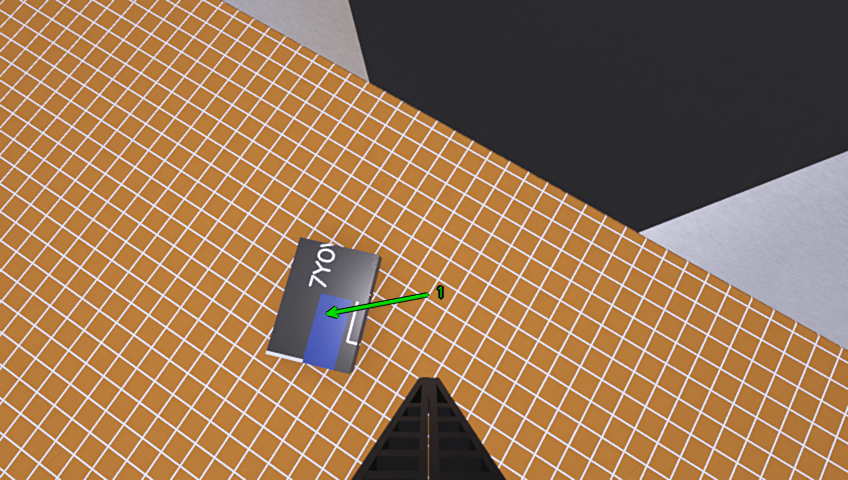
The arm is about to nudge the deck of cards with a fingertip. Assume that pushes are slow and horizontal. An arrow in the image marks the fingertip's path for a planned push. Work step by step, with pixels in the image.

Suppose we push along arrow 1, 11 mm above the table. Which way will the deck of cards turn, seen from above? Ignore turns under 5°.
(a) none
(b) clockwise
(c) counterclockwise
Center of mass: (326, 303)
Path: (427, 294) to (328, 313)
Looking along the push, its line passes 7 mm left of the center of mass.
Pushing on the left turns it clockwise.
Answer: b
